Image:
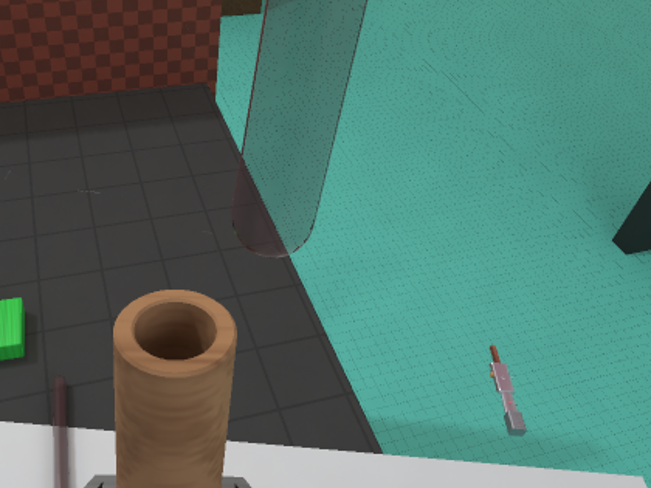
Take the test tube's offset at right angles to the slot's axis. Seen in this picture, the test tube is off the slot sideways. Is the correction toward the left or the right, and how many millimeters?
Toward the left, 9.3 mm

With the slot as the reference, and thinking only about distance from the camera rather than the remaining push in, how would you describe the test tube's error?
Closer to the camera than the target

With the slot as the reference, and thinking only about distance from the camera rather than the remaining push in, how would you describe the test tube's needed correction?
Further from the camera

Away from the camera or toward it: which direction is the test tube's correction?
Away from the camera.

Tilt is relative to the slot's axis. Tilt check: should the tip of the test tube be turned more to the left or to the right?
right

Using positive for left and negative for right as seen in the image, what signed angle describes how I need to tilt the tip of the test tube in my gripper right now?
-3.7°
